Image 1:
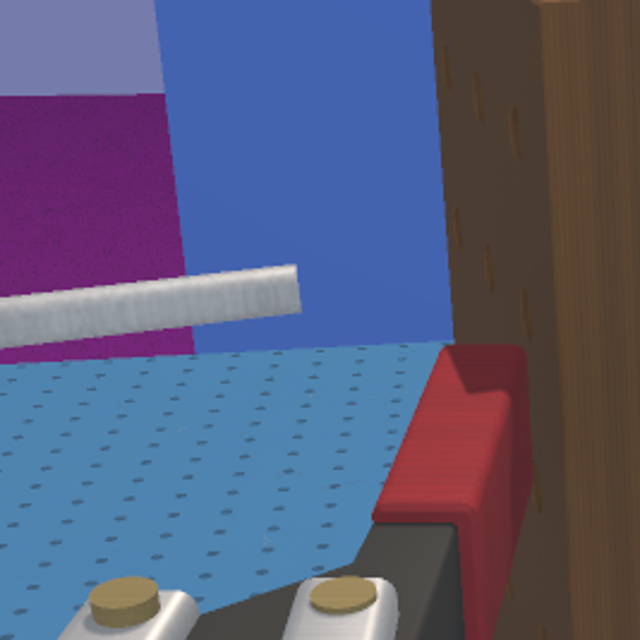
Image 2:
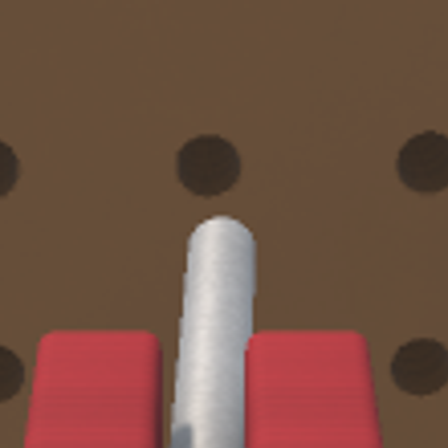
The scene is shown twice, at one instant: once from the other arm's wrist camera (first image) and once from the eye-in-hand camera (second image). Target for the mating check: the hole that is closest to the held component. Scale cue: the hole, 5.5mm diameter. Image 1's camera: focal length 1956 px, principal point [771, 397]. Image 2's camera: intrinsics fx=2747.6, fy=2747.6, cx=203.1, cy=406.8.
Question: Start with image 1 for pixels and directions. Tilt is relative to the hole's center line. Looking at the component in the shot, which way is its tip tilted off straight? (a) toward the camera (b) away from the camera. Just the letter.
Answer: a
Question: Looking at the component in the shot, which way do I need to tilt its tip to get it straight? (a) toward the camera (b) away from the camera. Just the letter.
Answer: b
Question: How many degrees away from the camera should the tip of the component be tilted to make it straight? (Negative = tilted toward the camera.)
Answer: 5°
